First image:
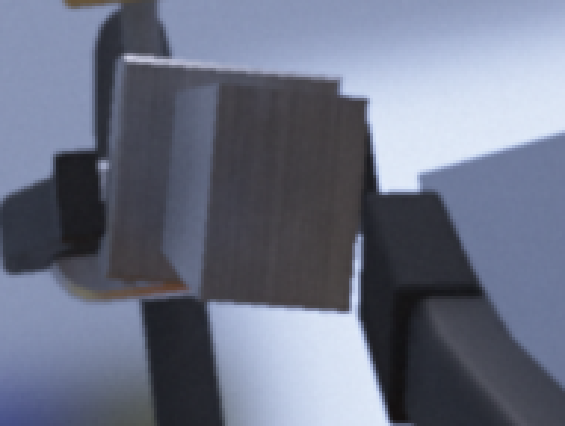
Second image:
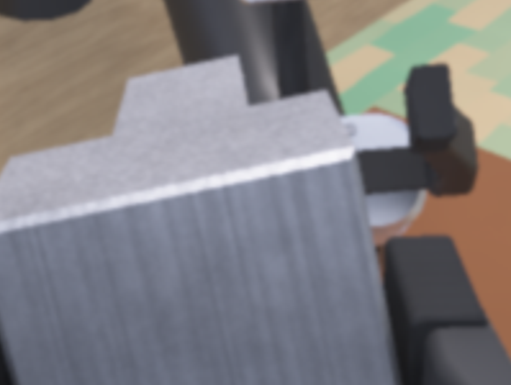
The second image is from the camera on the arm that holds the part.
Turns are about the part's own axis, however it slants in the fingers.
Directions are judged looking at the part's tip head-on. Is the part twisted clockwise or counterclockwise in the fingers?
clockwise
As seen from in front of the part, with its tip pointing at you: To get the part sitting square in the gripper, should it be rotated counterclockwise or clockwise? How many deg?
counterclockwise, 11.1°
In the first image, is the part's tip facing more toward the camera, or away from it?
toward
